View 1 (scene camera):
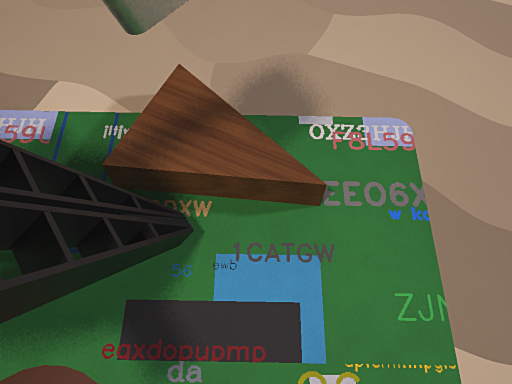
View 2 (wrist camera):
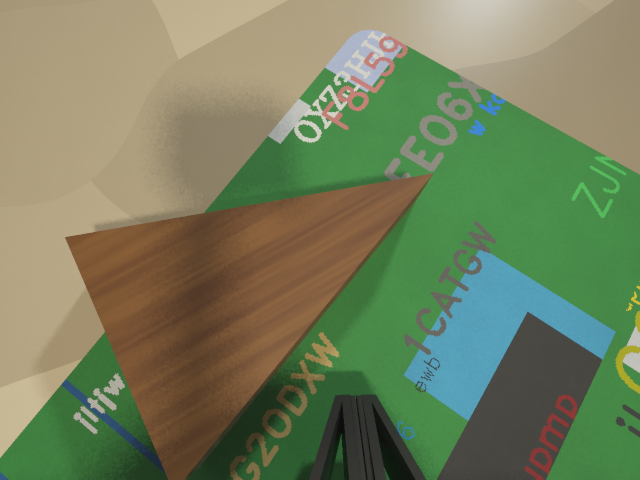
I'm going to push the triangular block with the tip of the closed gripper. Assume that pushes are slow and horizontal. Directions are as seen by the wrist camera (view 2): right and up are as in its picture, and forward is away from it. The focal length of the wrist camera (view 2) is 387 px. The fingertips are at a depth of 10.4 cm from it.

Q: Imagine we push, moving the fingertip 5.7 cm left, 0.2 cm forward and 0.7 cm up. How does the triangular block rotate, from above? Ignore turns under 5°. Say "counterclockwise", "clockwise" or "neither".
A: clockwise

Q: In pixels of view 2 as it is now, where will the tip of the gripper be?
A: (147, 382)

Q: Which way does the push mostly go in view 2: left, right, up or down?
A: left

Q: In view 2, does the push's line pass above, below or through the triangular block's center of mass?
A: Below it

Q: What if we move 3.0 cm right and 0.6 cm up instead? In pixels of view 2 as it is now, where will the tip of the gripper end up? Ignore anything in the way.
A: (465, 389)

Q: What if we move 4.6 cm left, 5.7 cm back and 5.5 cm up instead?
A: (25, 171)
